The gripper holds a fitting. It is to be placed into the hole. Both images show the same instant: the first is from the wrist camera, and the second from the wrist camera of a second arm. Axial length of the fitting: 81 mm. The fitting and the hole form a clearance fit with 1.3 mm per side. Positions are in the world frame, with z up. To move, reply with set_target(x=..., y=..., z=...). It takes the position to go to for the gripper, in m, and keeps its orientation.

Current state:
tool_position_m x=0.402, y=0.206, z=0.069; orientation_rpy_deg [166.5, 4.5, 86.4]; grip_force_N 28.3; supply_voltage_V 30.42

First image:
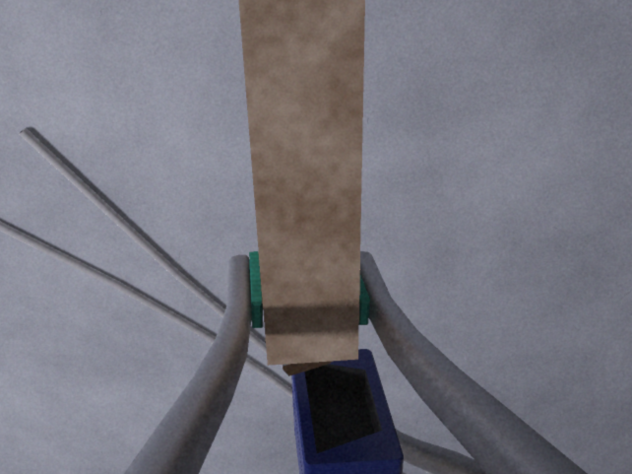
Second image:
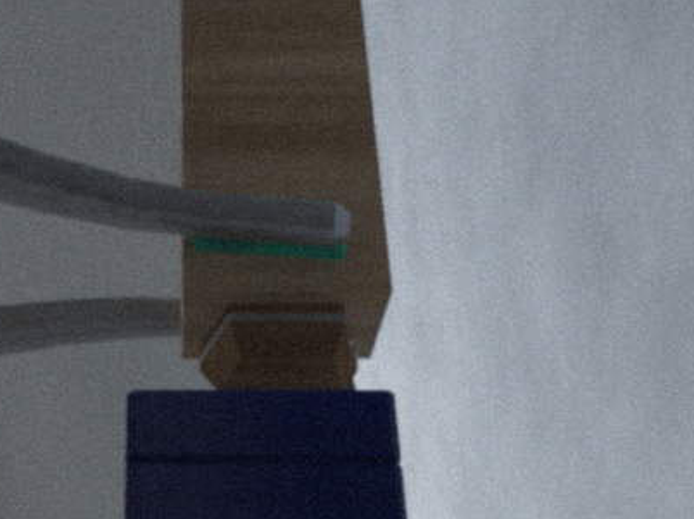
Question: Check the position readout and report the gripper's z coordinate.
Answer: 0.069 m
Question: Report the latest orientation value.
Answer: [166.5, 4.5, 86.4]
